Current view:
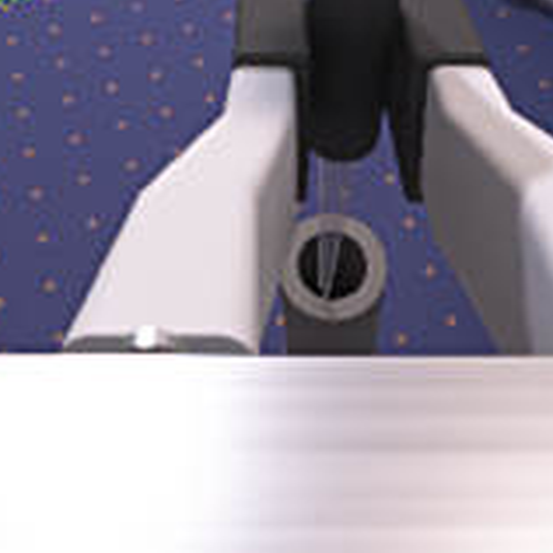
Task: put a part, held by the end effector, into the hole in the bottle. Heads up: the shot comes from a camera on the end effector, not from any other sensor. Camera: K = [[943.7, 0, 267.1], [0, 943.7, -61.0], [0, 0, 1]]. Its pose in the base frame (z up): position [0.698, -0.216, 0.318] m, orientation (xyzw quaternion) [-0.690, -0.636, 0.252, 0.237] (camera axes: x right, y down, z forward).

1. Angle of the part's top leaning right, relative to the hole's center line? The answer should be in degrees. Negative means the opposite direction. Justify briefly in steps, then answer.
Tip at (324, 295)
50 mm back along its center line: (340, 136)
If it were straight, that would be at (324, 163)
The difference has a component of 15.8 px right
At about 7.27 px/mm, that's 15.8 / 7.27 = 2.2 mm
Its top leans asin(2.2 / 50) = 3° that way, so its tip points left
So: 3

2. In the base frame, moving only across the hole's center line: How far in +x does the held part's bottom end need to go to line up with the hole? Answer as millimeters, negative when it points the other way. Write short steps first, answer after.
Move right ≈ 1.2 mm, along [0.11, 0.99, 0.00]
Move away from the camera ≈ 5.7 mm, along [-0.99, 0.11, 0.00]
x: 1.2 × 0.11 + 5.7 × -0.99 = -5.5 mm
So: -5.5

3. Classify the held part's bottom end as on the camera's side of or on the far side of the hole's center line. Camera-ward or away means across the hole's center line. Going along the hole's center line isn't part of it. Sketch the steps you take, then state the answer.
Tip at (324, 295), hole at (331, 264)
Gap along the axis ≈ 0.2 mm
Pushed straight in, it lands at (324, 296)
Its miss has a component of 31.9 px towards the camera
Scale that way ≈ 5.57 px/mm
Offset = 31.9 / 5.57 = 5.7 mm
So: Camera's side

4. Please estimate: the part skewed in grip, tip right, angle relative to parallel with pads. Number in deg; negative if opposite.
0

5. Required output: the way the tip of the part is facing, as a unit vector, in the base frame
[0.08, -0.05, -1.00]

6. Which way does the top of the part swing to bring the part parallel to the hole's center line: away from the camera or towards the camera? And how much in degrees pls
5 degrees towards

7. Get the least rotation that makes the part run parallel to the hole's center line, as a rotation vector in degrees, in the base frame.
[3, 5, 0]

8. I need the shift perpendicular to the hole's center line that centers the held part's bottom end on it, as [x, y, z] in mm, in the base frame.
[-5.6, 1.9, 0.0]

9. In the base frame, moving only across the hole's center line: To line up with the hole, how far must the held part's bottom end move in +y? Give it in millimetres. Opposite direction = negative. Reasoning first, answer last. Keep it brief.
Move right ≈ 1.2 mm, along [0.11, 0.99, 0.00]
Move away from the camera ≈ 5.7 mm, along [-0.99, 0.11, 0.00]
y: 1.2 × 0.99 + 5.7 × 0.11 = 1.8 mm
So: 1.8

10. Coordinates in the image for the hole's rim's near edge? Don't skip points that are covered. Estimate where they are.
(331, 300)

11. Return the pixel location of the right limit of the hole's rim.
(367, 265)

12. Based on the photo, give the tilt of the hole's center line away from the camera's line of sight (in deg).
21

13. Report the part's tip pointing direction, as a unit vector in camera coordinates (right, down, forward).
[0.00, 0.71, 0.70]
